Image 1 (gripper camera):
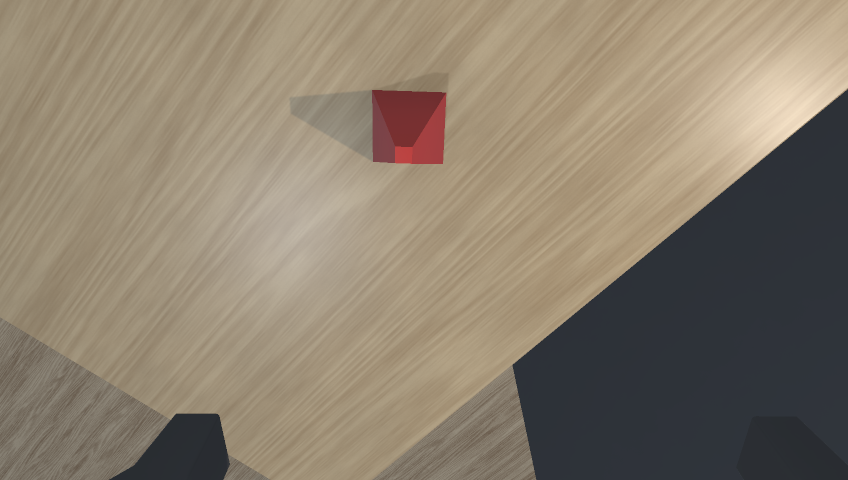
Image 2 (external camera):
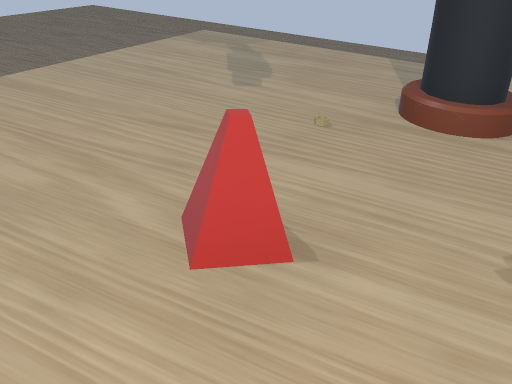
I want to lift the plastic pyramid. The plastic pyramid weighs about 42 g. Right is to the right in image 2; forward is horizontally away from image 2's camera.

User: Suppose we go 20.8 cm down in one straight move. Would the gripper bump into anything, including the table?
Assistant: No
